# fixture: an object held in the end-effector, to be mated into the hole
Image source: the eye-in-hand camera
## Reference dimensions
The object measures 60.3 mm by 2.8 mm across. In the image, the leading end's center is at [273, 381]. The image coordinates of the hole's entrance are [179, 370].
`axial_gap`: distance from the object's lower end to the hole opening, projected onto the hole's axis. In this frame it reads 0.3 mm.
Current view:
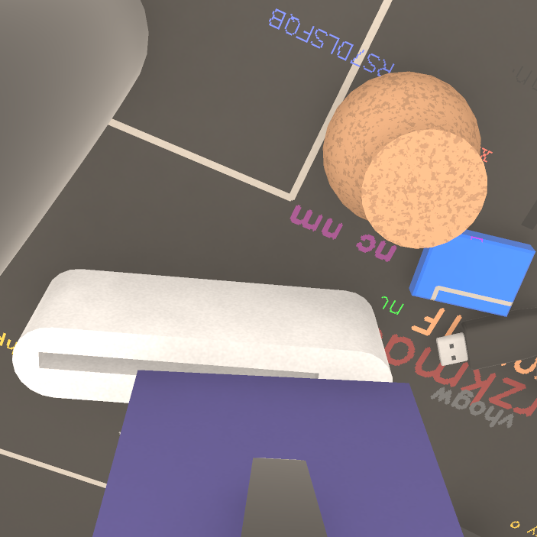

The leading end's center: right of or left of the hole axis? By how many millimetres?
right, 21.0 mm
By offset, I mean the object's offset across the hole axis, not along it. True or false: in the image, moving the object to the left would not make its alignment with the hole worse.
True
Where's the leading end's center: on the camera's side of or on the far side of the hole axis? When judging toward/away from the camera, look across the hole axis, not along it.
far side
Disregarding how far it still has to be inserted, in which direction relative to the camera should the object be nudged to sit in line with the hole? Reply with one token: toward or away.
toward
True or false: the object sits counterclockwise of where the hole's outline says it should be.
True.
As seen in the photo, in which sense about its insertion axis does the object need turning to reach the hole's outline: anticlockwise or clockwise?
clockwise
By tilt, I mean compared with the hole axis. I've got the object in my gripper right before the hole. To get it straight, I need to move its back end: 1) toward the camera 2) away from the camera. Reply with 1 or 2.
2
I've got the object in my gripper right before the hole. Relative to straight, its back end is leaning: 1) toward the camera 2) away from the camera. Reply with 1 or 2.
1
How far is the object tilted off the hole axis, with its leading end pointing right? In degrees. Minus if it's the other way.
0
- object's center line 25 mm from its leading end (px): [277, 450]
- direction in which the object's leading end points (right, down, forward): [-0.01, -0.39, 0.92]
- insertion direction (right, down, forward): [-0.01, -0.43, 0.90]
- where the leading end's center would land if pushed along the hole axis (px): [273, 380]
